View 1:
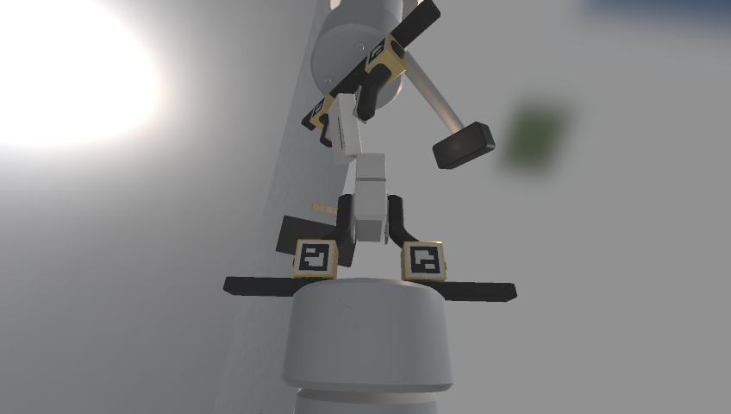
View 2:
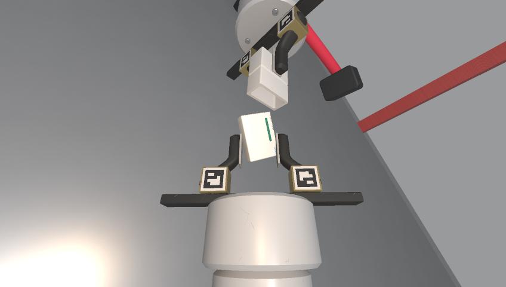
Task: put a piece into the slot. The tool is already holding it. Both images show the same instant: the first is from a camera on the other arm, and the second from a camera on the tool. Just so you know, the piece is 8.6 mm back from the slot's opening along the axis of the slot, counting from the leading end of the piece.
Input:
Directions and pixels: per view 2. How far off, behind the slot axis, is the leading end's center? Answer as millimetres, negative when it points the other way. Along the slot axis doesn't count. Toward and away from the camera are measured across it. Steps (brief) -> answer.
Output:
View 2: leading end at (253, 114), slot at (267, 98)
View 1: leading end at (347, 159), slot at (370, 170)
Let g be the gap along the axis, d the offset away from view 2's camera, and s the offset to the right in view 2
s ≈ -9.9 mm
In view 2 it looks 12.3 mm out along the axis: 0.78 g + 0.63 d + 0.03 s = 12.3
In view 1 it looks -13.6 mm across the axis (right is positive): -0.75 d + 0.66 s = -13.6
Solving: g = 8.5 mm, d = 9.4 mm
So: +9.4
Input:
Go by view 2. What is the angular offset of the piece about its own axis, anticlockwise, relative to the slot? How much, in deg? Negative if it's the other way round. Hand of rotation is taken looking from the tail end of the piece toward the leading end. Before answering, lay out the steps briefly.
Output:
Across its leading end, its midline runs from (239, 116) to (266, 112)
Matched to the slot, that would run from (242, 115) to (263, 114)
So it's rolled about 21° anticlockwise
So: +21
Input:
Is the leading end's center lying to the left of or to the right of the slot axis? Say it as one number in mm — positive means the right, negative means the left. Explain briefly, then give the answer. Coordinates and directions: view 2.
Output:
Leading end at (253, 114), slot at (267, 98)
Gap along the axis ≈ 8.6 mm
Pushed straight in, it lands at (254, 105)
Its miss has a component of 13.2 px to the left
Scale that way ≈ 1.33 px/mm
Offset = 13.2 / 1.33 = 9.9 mm
So: -9.9
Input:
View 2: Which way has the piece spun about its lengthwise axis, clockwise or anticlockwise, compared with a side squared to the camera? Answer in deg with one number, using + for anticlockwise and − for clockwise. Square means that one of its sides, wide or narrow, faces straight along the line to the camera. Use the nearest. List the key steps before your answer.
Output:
Across its leading end, its midline runs from (239, 116) to (266, 112)
Square to the camera, that would run from (238, 117) to (268, 111)
So it's rolled about 24° clockwise
So: -24
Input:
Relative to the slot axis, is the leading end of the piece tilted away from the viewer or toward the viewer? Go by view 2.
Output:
Toward
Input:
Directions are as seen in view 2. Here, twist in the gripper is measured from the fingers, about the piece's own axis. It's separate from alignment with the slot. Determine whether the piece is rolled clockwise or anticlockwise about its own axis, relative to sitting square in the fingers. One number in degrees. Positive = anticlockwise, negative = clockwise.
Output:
-24
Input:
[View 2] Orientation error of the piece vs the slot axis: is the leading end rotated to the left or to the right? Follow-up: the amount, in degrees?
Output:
15° left
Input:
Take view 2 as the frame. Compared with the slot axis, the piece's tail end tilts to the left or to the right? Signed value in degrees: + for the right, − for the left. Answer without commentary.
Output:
+15
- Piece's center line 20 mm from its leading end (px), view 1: (343, 125)
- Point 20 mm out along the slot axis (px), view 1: (371, 143)
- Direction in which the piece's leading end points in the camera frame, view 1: [0.13, 0.99, -0.02]
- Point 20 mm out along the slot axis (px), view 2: (267, 121)
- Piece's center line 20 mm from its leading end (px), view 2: (259, 140)
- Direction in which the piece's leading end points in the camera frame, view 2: [-0.21, -0.98, 0.00]
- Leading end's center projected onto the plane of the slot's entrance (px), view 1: (346, 171)
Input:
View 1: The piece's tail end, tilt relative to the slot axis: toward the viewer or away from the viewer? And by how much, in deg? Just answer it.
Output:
28° toward
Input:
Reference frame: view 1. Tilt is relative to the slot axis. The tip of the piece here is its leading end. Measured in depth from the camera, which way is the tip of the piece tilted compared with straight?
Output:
Away from the camera
